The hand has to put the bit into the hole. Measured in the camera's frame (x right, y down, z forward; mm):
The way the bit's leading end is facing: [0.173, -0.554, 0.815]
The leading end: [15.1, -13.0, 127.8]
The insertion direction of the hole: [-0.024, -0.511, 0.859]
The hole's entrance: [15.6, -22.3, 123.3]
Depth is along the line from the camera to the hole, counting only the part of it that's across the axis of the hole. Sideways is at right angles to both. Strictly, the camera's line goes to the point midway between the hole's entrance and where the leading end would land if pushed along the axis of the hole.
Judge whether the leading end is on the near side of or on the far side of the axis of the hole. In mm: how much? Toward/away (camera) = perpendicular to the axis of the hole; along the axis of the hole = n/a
far side, 9.5 mm

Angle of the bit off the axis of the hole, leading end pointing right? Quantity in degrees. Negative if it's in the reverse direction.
12

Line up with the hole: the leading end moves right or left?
right
